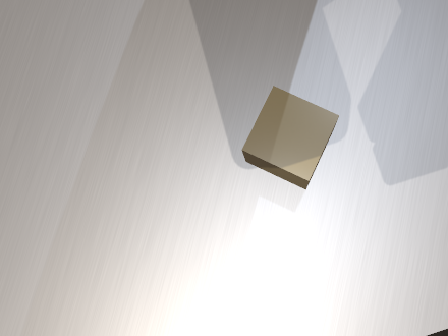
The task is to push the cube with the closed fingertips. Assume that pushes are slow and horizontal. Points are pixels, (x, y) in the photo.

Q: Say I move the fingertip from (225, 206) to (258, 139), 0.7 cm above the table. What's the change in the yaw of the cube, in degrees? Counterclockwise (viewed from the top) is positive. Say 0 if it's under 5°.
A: -48
